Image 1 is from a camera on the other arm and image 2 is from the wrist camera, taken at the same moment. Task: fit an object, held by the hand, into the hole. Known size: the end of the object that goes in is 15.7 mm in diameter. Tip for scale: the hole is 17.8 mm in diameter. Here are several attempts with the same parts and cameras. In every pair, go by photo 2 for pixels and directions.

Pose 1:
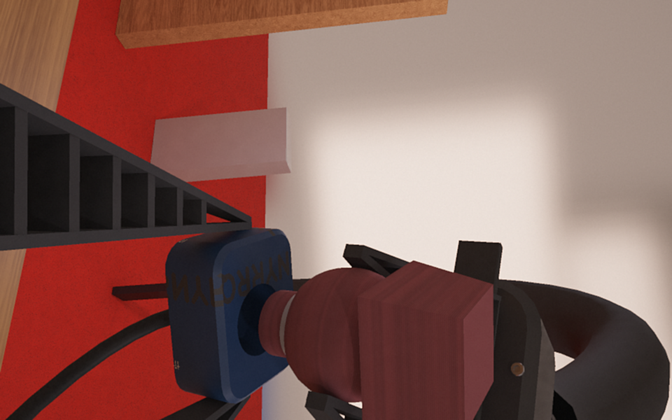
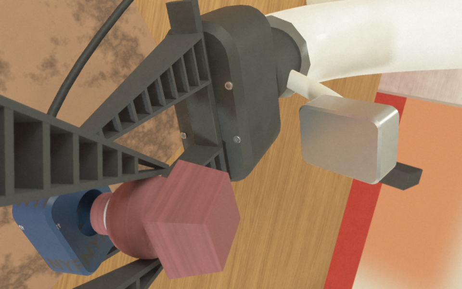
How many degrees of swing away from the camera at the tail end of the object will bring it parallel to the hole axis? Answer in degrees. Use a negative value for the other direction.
0
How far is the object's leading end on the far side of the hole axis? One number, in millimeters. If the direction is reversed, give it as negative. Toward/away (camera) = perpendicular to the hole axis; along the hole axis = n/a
0.0

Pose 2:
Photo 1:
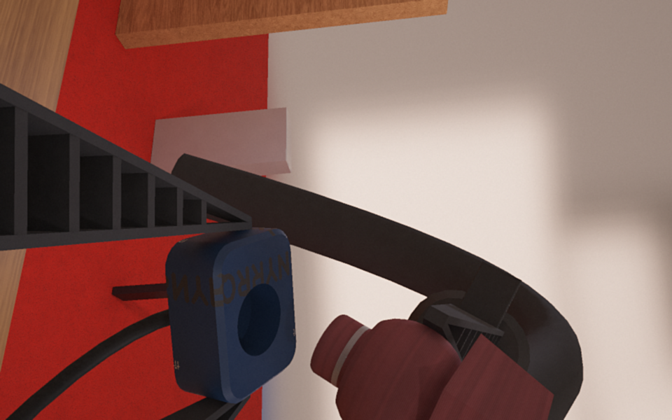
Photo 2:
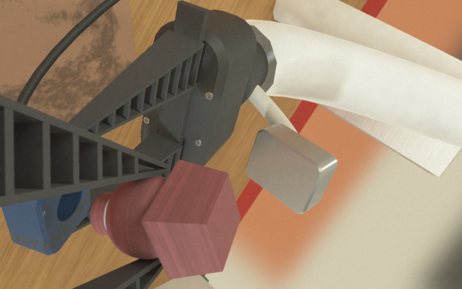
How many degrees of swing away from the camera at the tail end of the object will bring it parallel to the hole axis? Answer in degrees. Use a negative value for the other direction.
+20
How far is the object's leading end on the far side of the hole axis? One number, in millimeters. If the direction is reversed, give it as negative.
-6.3

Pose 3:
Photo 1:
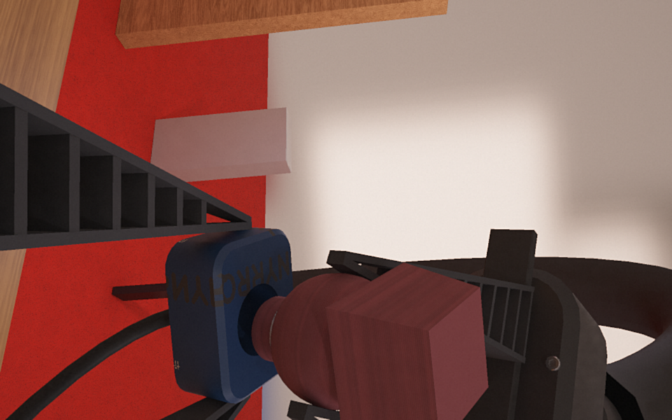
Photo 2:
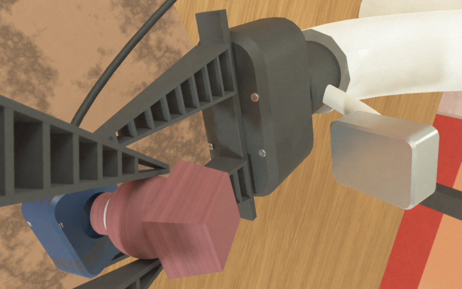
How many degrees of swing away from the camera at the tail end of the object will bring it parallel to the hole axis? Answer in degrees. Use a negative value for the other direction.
-7
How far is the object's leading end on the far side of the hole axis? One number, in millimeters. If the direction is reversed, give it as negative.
-1.7

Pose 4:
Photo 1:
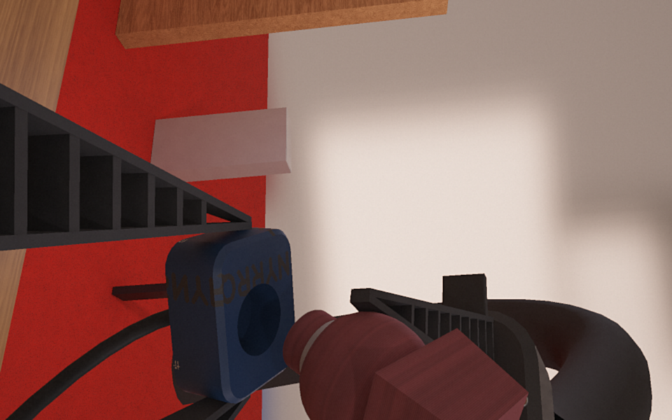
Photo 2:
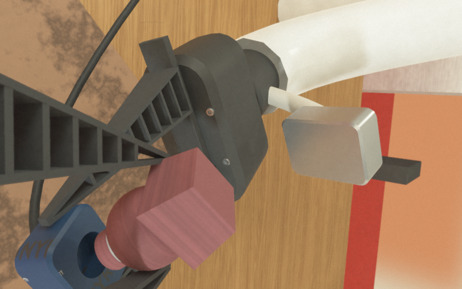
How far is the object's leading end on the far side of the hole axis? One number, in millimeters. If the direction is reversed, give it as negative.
-4.5
